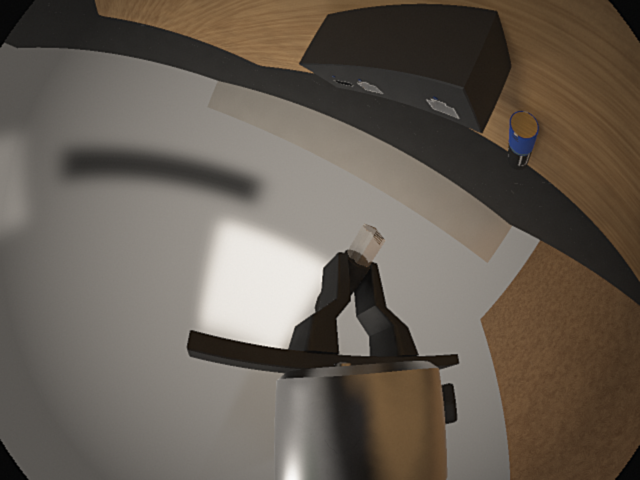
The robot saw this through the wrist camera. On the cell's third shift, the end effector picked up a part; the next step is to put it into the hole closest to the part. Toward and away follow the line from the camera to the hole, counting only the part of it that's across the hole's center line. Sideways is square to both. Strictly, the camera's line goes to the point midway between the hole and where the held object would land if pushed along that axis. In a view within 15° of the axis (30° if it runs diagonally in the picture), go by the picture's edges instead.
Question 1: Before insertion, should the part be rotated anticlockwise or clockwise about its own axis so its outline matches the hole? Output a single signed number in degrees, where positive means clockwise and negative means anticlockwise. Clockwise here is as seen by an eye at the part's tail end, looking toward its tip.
+25.9
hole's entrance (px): (442, 108)
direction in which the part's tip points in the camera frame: [0.43, -0.81, -0.41]
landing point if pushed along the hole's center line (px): (443, 108)
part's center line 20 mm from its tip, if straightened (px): (352, 266)
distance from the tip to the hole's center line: 0 mm
